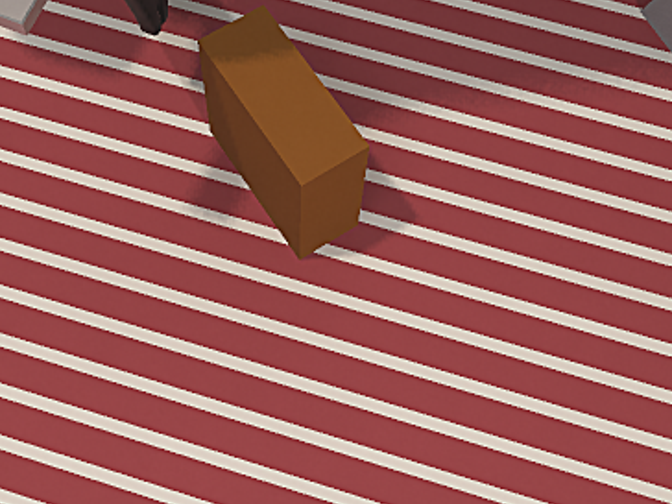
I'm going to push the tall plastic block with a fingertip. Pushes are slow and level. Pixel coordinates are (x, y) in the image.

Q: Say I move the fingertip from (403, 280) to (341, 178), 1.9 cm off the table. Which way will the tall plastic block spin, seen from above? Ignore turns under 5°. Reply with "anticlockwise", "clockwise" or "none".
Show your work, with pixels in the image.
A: In the image, it goes mostly up.
The center of mass is at (282, 137). Projected to the push's height, it's at (282, 154).
The push's line passes right of the center of mass.
Pushing up, right of the center of mass, turns it counterclockwise.
Answer: anticlockwise
